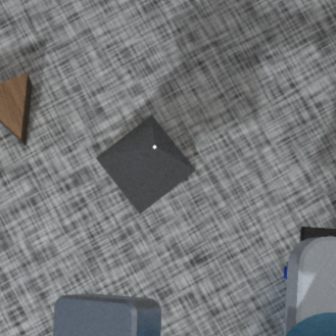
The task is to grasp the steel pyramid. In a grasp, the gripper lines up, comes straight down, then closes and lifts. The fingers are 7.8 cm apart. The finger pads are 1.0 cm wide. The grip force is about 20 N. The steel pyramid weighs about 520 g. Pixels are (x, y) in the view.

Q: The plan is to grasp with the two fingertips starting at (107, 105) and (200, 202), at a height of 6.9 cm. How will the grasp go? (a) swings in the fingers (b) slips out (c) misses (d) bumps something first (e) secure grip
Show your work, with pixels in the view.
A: Way in: clear.
The fingers overlap it by 1.6 cm from their tips.
Width at the pads: 1.0 cm
Once gripped, the pads press on it about 15° from head-on.
Weight: about 520 g
Center of mass: (147, 160), 0.0 cm horizontally from the middle of where it's gripped
The pads can hold that.
Answer: e
